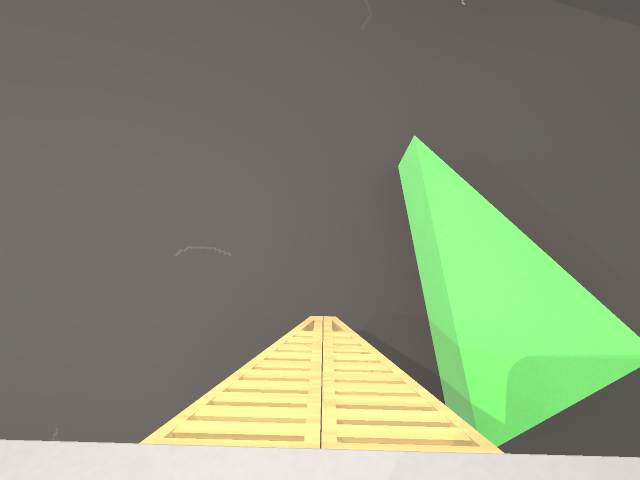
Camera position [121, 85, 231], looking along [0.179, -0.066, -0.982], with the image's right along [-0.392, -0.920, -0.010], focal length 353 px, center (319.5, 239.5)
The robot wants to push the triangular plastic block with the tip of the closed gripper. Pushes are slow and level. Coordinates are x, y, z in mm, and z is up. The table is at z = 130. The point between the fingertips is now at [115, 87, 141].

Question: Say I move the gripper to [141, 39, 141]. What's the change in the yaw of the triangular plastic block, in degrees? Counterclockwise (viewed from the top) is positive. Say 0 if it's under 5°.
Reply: -28
